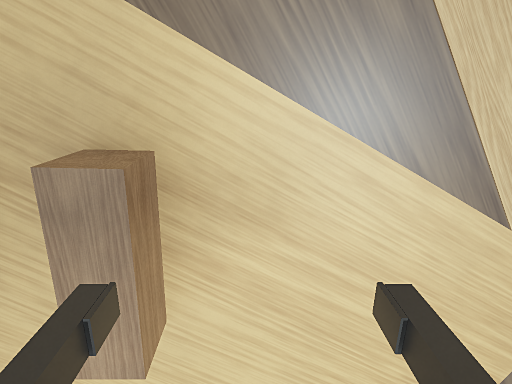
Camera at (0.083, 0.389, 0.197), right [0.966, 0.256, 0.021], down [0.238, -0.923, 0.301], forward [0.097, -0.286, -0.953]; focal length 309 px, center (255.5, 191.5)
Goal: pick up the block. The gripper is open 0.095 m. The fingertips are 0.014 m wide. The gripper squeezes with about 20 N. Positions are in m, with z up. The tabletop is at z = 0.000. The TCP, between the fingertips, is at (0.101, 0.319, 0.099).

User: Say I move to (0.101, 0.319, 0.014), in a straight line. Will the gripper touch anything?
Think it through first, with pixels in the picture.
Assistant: Path of the gripper's tip: (247, 297) to (248, 213)
Height above the table: 0.099 m to 0.014 m
After 0.070 m, a finger hits the block at (129, 226).
Answer: Yes
